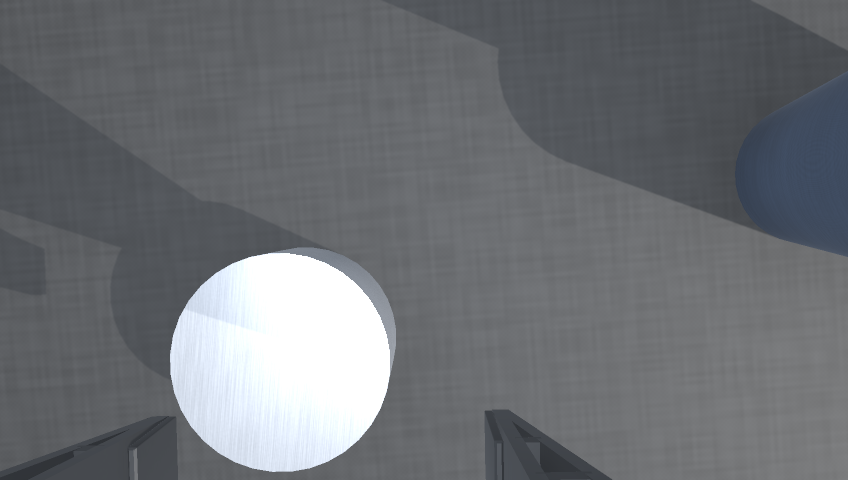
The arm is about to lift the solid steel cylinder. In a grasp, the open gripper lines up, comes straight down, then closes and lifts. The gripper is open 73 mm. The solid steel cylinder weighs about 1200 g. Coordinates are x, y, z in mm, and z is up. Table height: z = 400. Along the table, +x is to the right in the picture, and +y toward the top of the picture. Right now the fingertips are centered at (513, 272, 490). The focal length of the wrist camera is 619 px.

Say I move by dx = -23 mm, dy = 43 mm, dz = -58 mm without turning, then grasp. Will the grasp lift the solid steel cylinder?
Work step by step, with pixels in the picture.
Open fingertips: (177, 254) and (399, 250)
Their height above the table: 32 mm
Way in: clear.
The fingers overlap it by 11 mm from their tips.
They meet a corner or a slope.
That's too steep for friction to hold.
Answer: No.

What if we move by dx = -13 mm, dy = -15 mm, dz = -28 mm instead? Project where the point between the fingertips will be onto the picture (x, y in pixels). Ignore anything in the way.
(302, 464)

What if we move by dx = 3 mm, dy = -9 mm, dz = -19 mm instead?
(352, 453)

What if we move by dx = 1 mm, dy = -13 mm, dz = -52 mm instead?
(357, 427)

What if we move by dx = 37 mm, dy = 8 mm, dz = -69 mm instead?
(466, 353)
